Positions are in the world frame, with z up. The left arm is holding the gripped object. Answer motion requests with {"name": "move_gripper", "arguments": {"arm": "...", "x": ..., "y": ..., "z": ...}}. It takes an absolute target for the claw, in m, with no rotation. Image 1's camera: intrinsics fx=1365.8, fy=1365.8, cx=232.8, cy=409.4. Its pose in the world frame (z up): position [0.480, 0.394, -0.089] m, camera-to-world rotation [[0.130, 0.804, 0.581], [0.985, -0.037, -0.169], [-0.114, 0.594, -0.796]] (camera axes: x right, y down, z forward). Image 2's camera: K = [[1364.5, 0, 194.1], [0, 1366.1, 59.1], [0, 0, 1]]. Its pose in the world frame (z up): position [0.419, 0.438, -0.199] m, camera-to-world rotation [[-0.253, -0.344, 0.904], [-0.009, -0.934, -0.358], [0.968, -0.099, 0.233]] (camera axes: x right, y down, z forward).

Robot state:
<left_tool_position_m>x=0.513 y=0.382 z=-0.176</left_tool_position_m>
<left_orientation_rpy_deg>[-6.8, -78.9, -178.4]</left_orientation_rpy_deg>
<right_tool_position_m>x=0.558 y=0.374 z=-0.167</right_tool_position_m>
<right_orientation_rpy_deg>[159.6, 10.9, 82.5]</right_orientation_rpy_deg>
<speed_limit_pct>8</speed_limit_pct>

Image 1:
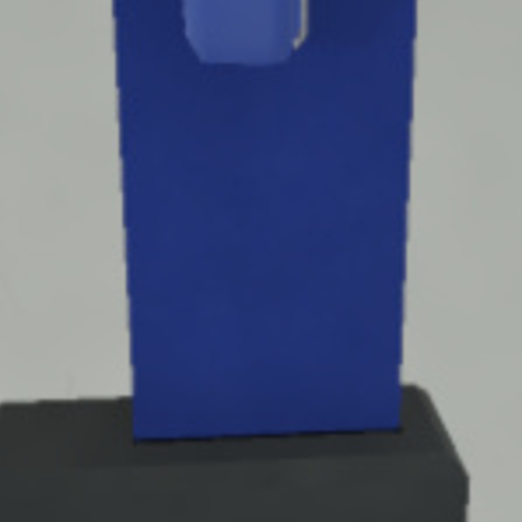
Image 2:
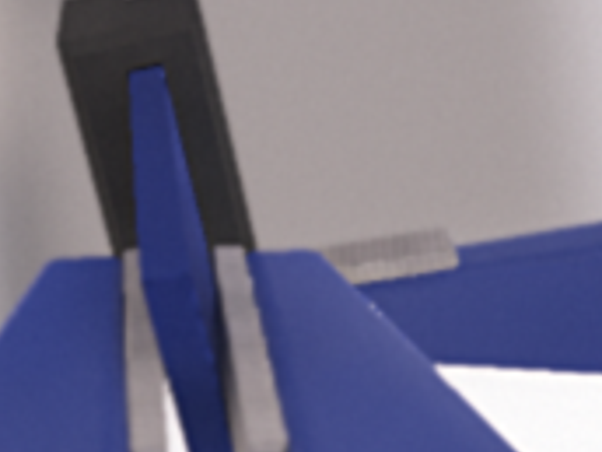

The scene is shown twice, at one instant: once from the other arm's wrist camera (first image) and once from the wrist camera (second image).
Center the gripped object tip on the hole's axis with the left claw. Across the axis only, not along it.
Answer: {"name": "move_gripper", "arguments": {"arm": "left", "x": 0.513, "y": 0.382, "z": -0.176}}
